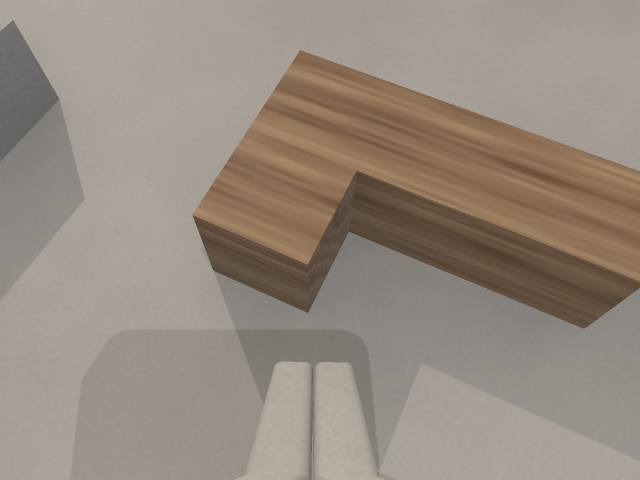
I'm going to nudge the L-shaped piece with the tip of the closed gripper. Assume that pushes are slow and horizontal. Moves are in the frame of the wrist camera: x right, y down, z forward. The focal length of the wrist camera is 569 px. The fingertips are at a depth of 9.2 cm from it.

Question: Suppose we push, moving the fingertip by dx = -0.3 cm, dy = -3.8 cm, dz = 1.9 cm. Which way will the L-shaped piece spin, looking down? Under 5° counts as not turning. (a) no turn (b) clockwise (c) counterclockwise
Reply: b

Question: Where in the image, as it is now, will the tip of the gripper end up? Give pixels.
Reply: (298, 172)

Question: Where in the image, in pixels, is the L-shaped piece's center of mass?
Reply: (407, 196)
